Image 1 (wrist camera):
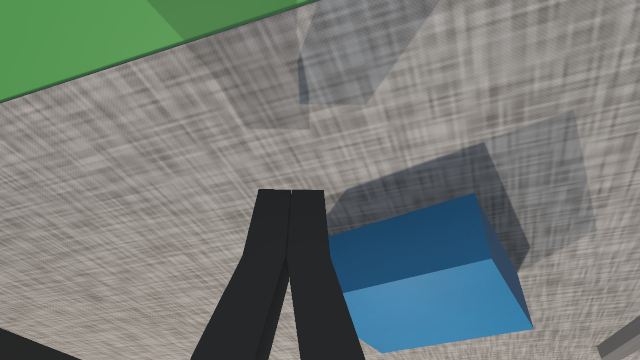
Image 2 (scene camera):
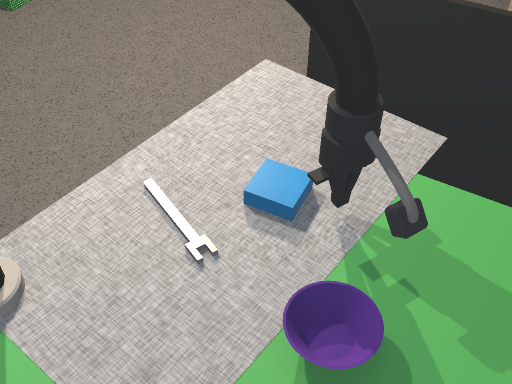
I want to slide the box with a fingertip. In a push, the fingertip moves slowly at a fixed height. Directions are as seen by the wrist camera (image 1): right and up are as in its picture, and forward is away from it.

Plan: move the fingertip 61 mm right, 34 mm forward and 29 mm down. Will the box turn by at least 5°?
Yes.

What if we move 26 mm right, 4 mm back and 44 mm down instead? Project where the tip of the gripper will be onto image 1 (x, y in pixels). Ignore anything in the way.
(376, 347)

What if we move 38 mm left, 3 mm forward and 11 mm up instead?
(175, 169)
